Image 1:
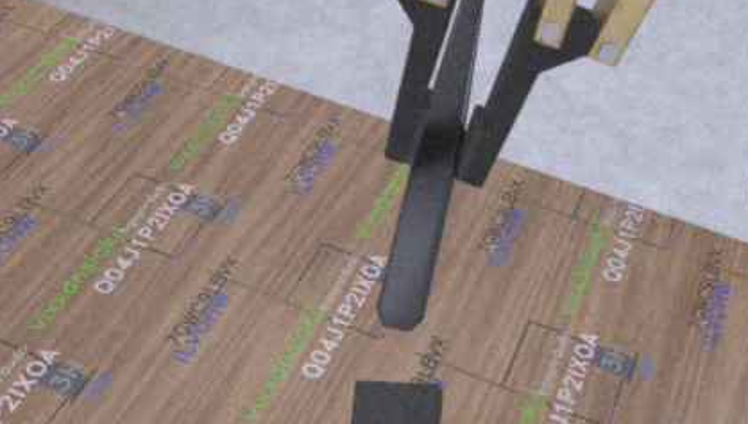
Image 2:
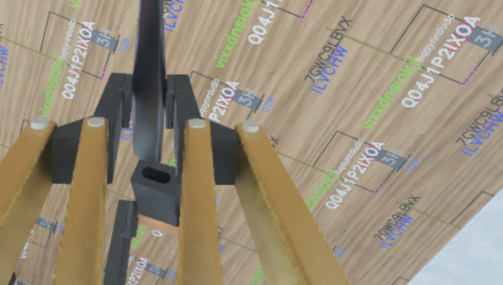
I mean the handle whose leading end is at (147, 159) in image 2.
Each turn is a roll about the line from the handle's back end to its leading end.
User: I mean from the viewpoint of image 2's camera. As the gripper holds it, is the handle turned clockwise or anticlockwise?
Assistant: clockwise
